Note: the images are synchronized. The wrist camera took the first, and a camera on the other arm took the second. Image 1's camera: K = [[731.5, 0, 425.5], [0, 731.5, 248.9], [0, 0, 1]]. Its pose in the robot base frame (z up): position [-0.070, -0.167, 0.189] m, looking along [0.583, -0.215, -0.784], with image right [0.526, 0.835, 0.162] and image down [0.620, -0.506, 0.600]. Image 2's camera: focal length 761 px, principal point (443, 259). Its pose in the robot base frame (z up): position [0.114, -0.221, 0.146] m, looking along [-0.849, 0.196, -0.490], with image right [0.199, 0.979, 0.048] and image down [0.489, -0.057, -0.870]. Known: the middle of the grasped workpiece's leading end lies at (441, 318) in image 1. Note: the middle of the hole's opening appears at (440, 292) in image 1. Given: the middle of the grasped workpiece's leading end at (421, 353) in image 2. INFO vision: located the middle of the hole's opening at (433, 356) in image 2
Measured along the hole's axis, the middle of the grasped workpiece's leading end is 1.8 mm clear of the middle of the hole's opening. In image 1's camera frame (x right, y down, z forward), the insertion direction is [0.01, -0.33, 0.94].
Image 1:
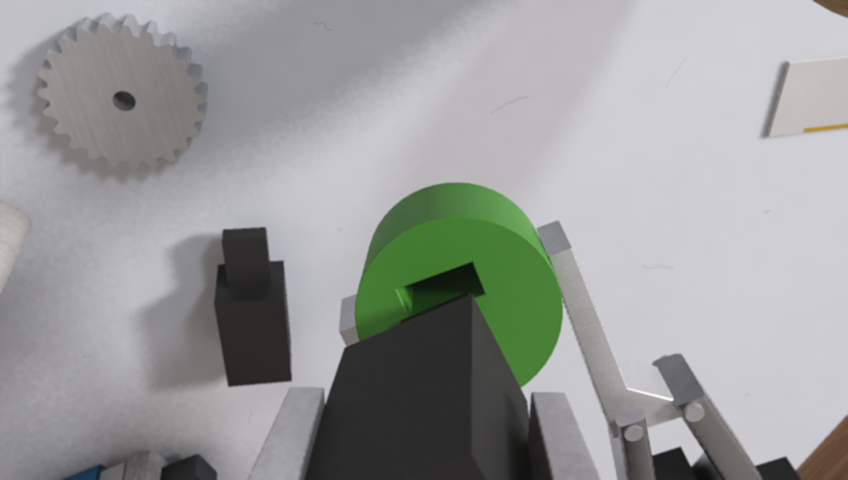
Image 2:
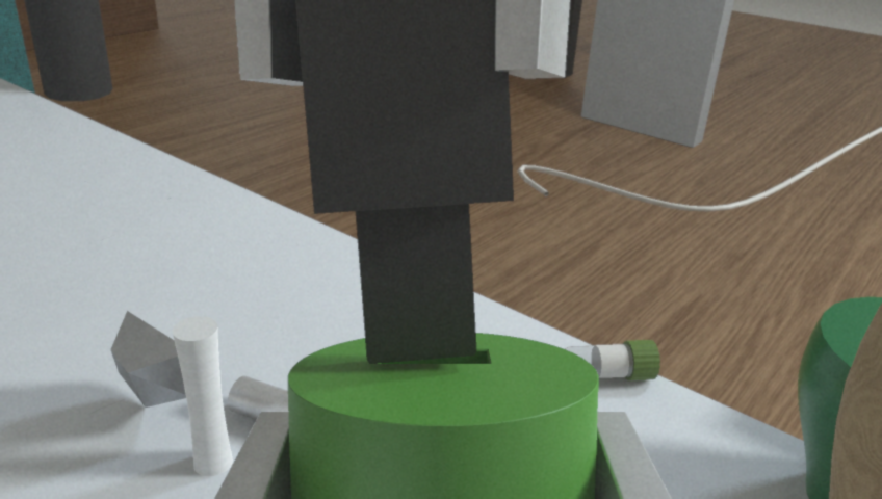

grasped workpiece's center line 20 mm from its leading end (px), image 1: (436, 368)
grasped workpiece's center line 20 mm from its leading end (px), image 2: (412, 214)
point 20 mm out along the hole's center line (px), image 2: (433, 223)
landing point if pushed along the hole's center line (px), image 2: (421, 365)
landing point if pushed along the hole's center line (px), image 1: (441, 314)
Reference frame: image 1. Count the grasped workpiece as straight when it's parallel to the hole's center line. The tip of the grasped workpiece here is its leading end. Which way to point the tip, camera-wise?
Away from the camera.
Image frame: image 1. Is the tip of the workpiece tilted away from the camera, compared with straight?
No
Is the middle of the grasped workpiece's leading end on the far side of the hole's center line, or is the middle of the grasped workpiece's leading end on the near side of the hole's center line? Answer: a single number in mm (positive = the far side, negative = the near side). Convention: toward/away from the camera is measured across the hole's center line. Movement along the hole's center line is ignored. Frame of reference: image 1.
5.1
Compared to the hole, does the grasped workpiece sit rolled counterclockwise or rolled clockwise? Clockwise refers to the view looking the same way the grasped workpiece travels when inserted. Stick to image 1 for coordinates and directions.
counterclockwise
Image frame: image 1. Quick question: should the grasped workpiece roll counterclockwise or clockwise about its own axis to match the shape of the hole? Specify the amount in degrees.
clockwise, 5°
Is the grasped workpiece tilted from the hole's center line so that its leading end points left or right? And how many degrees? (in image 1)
right, 3°
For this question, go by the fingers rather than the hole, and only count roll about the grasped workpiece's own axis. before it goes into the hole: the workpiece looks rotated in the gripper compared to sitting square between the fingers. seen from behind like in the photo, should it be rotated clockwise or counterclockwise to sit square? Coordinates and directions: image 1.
clockwise
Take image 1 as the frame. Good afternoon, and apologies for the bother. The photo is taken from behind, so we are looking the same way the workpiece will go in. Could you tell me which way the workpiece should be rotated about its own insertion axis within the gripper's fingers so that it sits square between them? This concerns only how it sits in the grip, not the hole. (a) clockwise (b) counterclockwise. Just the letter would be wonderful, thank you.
a
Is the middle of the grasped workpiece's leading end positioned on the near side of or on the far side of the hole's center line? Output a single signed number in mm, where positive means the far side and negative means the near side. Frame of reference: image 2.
-4.7
